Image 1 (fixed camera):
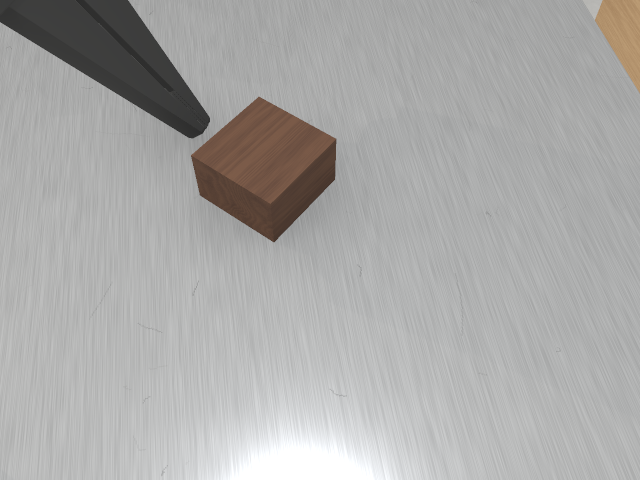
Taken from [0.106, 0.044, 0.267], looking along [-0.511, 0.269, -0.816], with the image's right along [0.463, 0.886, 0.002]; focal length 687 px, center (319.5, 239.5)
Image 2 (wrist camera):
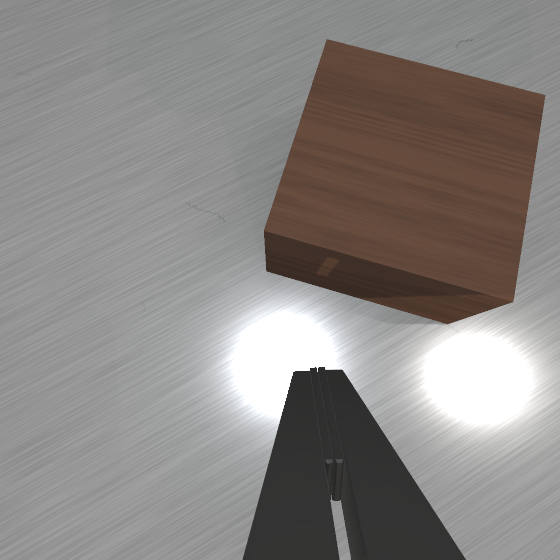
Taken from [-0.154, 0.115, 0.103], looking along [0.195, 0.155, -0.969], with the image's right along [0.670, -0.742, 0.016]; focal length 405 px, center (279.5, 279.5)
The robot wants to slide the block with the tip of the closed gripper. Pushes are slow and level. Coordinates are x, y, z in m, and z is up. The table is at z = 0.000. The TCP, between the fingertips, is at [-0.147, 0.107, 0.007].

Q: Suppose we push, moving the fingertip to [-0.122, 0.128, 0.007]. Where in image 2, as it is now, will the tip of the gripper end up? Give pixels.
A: [318, 251]

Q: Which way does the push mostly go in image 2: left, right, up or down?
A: up

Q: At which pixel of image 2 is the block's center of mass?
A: [391, 192]

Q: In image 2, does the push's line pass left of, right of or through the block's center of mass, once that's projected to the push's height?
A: Left of it

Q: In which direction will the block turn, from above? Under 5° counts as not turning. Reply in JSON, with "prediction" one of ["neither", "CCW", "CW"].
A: {"prediction": "CW"}
